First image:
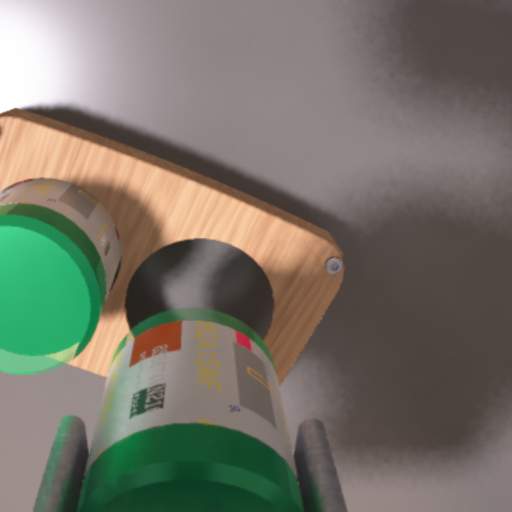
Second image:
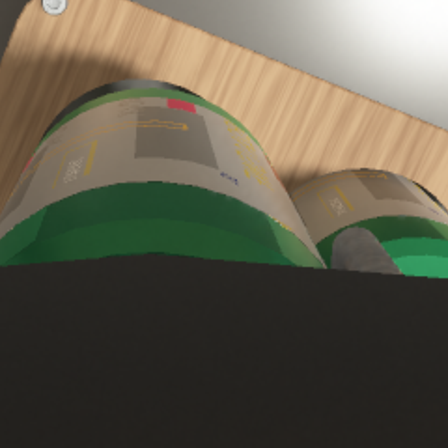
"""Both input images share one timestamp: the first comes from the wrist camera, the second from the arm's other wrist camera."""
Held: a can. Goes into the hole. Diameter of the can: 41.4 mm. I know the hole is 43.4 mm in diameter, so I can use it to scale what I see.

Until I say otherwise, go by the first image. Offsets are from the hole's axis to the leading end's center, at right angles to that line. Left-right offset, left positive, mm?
2 mm

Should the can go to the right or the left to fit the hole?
It should go to the right.

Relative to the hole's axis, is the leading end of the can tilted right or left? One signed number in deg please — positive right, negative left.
0

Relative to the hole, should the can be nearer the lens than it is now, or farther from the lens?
Nearer
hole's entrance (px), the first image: [199, 309]
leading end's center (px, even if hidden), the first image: [192, 378]
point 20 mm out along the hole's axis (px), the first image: [199, 343]
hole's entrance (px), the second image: [140, 187]
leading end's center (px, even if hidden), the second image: [149, 213]
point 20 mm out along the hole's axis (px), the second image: [139, 226]
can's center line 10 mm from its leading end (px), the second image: [149, 239]
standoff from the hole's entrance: 2.8 cm
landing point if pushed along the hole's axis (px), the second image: [149, 159]
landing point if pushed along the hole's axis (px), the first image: [193, 326]

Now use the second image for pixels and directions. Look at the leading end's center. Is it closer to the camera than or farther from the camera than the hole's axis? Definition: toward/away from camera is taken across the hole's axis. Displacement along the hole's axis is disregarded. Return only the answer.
closer

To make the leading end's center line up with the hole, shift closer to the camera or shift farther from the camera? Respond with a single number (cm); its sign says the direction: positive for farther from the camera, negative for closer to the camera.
0.6
